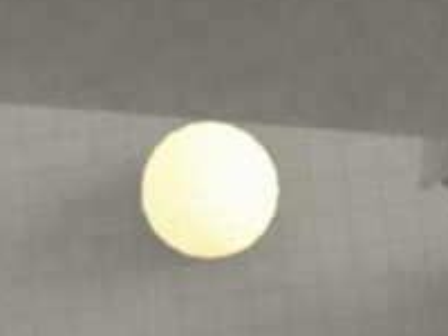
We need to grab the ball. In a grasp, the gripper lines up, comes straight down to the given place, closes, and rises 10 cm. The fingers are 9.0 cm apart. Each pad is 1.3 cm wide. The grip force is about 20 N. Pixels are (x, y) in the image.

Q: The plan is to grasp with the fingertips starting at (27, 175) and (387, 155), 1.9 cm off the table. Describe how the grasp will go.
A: It's held firmly, and lifts cleanly.
